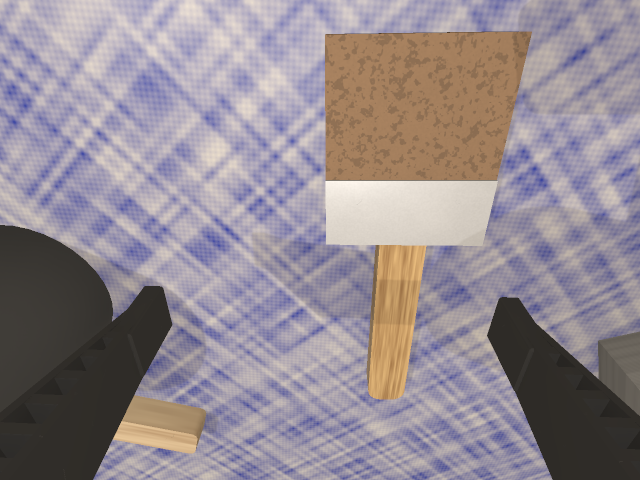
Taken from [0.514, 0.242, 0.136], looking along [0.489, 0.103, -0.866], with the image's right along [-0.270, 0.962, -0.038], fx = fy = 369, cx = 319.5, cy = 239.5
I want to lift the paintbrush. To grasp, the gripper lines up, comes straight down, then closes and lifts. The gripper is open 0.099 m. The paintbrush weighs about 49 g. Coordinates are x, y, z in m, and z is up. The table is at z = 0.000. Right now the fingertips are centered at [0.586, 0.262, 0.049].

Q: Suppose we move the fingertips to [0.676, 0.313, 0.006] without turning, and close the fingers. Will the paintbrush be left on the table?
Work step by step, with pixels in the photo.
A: Open fingertips: [282, 398] and [465, 406]
Their height above the table: 0.006 m
Way in: clear.
Between the pads: nothing. They close 0.005 m to the side of it.
Answer: Yes.
